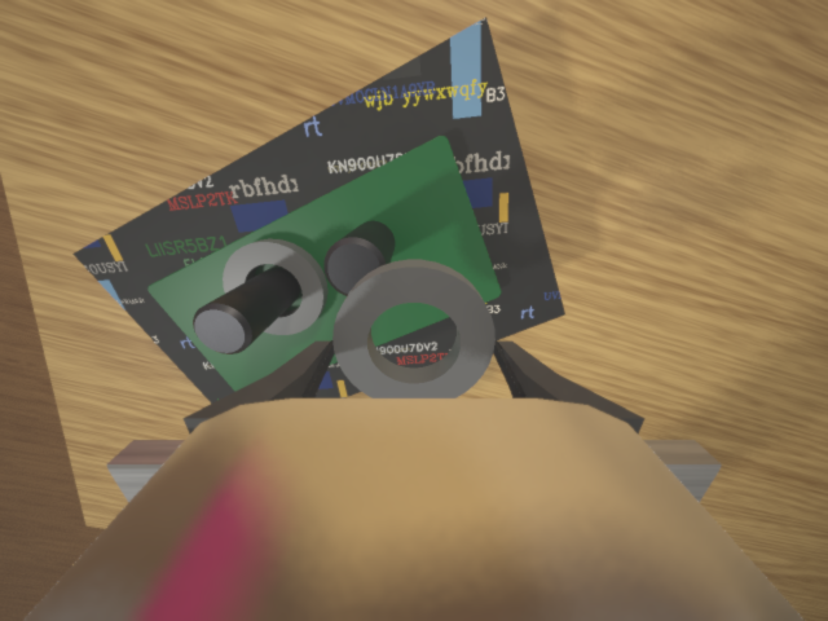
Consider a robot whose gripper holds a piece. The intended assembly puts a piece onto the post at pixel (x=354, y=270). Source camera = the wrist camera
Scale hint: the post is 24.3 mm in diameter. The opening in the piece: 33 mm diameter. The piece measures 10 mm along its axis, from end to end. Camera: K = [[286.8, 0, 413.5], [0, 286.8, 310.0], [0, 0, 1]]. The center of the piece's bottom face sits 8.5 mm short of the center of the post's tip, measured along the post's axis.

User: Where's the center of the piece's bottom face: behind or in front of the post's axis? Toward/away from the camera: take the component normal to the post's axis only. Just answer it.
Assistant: behind
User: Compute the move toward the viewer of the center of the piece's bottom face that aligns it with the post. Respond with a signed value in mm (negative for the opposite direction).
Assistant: +15
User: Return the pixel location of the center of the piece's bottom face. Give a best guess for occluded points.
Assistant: [414, 332]
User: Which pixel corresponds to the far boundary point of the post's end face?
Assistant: [349, 294]
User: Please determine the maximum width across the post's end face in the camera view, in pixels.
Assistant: 55 px
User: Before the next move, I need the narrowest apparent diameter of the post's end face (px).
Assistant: 50 px
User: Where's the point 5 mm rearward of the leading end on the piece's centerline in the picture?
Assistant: [414, 338]
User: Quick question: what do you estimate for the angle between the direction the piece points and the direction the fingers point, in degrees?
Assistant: 0°
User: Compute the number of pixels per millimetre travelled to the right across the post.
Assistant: 2.7
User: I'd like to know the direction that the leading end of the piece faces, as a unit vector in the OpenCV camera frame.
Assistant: [0.00, -0.40, 0.91]
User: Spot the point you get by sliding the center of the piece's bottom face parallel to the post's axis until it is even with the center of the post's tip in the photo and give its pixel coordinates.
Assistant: [414, 322]
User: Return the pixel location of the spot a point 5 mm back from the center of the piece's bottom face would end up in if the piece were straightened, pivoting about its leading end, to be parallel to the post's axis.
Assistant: [414, 338]
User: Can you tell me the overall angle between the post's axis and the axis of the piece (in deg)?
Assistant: 0°
